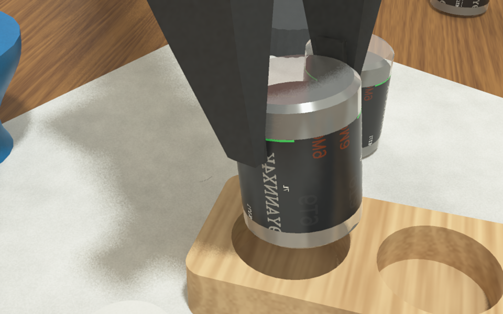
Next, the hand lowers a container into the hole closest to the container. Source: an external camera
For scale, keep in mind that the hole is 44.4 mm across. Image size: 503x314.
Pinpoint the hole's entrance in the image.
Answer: (290, 235)

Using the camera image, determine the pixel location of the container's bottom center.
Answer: (302, 214)

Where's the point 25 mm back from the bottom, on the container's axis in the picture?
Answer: (298, 154)

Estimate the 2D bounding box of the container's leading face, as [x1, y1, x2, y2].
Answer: [250, 185, 356, 248]

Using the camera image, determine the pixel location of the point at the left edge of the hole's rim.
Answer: (231, 230)

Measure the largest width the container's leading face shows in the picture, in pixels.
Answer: 106

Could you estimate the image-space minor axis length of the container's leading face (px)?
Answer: 63

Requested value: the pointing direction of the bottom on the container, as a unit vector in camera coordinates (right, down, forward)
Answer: [0.10, 0.86, 0.51]

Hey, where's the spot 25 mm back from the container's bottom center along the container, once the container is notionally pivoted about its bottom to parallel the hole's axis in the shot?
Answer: (307, 157)

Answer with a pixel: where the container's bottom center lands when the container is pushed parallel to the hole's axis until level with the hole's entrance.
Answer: (300, 242)

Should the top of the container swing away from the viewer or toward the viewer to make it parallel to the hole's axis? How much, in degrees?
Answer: 4.4 deg toward

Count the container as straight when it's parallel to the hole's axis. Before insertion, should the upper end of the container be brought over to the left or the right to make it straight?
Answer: right

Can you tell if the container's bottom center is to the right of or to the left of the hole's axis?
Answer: Right

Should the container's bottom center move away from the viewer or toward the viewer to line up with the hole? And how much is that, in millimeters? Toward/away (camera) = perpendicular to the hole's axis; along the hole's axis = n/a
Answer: 3 mm away

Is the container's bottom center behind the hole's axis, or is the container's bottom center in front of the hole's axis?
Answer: In front
